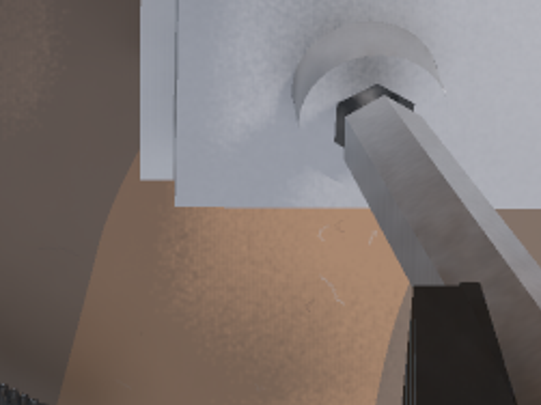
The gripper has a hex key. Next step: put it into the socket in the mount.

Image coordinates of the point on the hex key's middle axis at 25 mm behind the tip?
[429, 209]
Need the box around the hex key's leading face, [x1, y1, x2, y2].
[348, 102, 415, 171]
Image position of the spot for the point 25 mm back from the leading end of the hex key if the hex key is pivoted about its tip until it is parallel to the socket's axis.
[417, 280]
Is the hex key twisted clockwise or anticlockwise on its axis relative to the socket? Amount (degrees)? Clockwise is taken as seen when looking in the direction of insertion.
anticlockwise, 0.3°
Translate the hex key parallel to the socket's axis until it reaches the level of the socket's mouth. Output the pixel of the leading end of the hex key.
[374, 108]
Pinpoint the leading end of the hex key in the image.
[381, 136]
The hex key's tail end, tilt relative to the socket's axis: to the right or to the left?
right
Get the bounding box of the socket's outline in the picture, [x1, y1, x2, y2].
[334, 85, 414, 159]
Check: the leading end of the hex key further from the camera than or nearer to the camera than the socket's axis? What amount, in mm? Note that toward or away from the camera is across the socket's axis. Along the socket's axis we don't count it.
nearer, 1.6 mm
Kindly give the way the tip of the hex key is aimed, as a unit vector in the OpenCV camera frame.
[-0.02, -0.27, 0.96]
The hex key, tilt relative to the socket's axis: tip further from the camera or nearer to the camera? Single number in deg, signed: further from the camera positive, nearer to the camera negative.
+14.2
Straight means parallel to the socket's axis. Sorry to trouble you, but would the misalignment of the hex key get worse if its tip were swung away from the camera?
Yes
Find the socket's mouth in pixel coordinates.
[374, 123]
